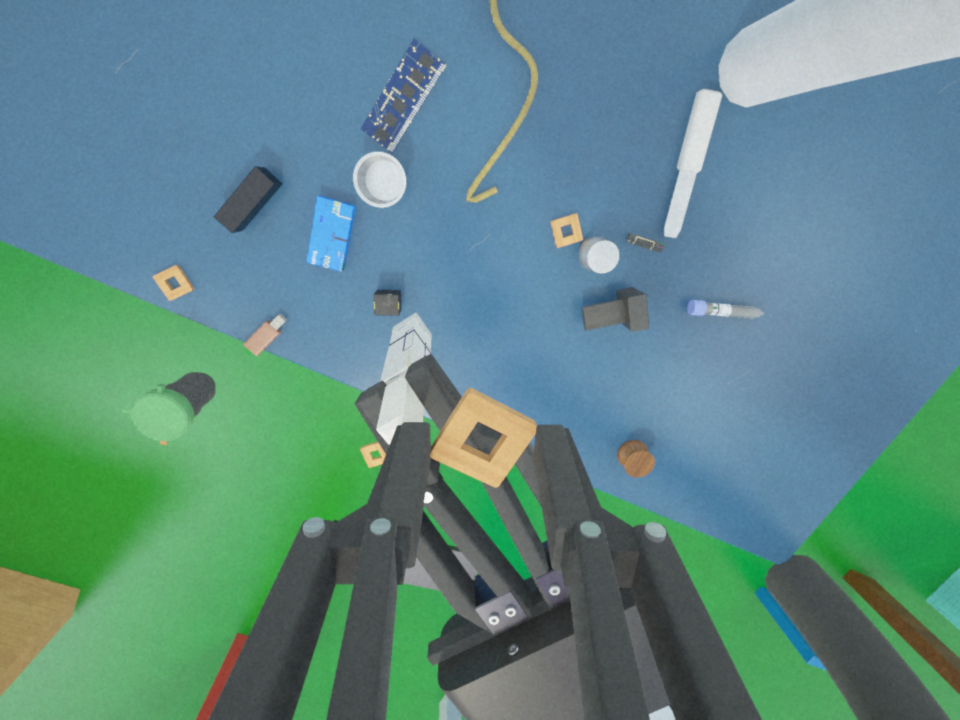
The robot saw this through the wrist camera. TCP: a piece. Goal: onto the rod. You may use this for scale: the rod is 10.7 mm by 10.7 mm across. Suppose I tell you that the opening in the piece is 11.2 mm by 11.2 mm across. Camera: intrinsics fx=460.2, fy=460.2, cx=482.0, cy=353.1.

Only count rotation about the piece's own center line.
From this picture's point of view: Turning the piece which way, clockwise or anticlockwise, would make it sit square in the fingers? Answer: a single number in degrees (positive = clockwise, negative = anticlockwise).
-29

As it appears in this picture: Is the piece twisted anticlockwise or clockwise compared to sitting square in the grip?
clockwise

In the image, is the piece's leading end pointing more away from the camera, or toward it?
away

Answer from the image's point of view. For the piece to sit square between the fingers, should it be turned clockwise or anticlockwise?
anticlockwise

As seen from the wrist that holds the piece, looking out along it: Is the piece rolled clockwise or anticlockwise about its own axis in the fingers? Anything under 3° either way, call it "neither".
clockwise
